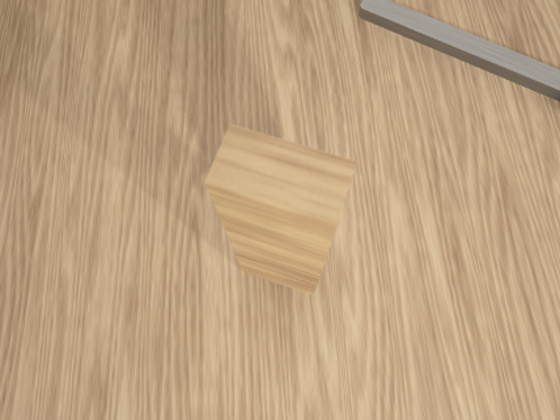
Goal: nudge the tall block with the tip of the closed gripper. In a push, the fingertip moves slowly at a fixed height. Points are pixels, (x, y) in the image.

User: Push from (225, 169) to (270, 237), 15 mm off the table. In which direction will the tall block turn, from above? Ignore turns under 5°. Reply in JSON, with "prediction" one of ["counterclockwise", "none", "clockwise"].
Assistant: {"prediction": "counterclockwise"}
